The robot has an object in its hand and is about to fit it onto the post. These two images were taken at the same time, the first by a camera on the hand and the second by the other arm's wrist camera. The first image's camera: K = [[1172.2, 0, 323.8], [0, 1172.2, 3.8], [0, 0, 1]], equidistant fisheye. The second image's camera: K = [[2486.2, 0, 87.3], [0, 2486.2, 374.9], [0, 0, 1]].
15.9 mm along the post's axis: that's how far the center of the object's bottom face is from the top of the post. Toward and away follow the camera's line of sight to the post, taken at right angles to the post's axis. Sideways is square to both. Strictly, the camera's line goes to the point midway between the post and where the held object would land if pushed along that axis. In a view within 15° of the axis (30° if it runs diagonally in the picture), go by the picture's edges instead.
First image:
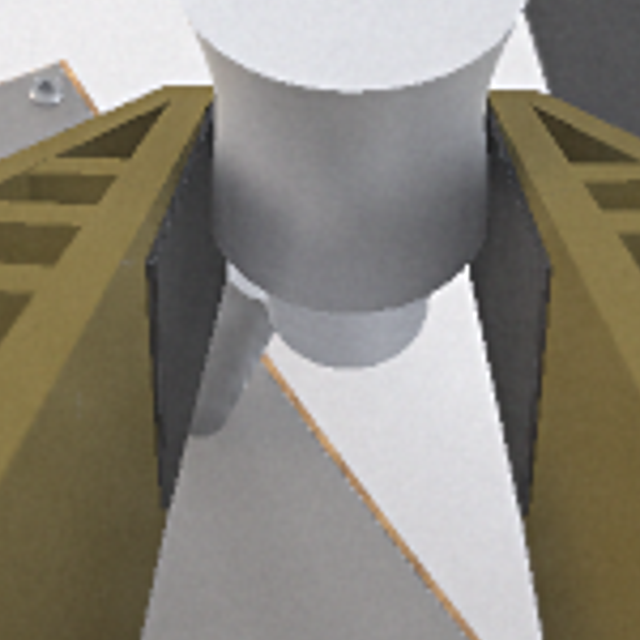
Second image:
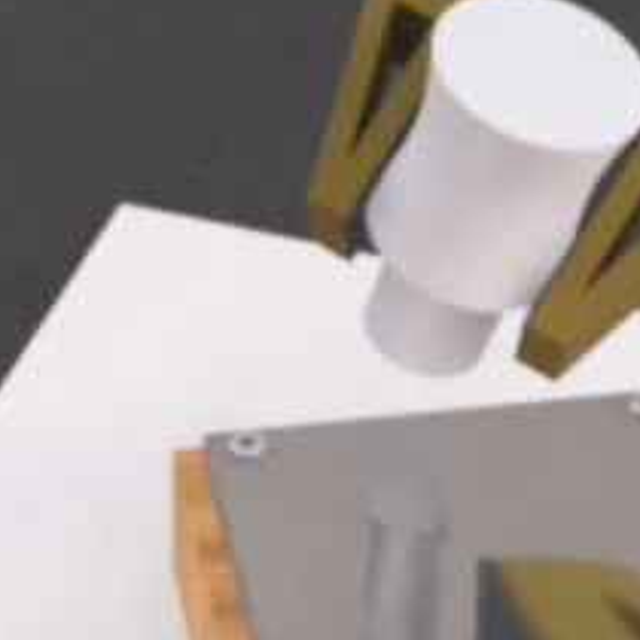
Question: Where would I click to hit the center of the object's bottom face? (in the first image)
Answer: (348, 300)

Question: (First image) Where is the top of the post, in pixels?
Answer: (264, 263)

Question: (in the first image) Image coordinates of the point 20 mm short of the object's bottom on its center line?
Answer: (350, 168)

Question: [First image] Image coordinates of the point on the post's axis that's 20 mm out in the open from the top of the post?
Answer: (312, 161)

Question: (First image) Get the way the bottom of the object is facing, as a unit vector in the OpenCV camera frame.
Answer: [0.01, 0.73, 0.69]

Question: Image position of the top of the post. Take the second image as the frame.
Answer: (410, 506)

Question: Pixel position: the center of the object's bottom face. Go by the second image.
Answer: (423, 330)

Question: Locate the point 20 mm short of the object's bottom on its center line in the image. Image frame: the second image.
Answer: (476, 213)

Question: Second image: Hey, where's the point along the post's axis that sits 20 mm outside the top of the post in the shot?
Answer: (421, 372)

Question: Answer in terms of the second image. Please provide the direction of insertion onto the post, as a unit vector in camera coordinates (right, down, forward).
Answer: [0.02, 0.78, 0.63]

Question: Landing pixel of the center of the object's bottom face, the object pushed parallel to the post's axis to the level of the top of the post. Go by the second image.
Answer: (414, 434)

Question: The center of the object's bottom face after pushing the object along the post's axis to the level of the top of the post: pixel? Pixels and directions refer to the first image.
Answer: (304, 369)

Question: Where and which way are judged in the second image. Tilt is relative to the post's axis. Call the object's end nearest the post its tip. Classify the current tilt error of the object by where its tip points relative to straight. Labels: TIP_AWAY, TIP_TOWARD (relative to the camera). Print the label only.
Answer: TIP_AWAY

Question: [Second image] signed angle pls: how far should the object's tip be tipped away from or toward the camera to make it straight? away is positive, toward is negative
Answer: -9°

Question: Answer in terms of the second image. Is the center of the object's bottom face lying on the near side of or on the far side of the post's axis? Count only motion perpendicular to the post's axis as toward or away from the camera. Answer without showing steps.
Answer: far side

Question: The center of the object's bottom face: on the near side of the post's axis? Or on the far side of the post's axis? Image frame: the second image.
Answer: far side

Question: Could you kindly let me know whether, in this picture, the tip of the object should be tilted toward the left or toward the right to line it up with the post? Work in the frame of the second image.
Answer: The tip should be tilted toward the right.

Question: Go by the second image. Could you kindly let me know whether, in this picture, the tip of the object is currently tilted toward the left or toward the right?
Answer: The tip is tilted toward the left.

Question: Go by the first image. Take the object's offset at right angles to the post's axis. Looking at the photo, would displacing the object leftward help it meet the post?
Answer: Yes

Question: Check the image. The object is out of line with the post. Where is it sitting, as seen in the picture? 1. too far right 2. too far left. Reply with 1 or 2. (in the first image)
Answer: 1
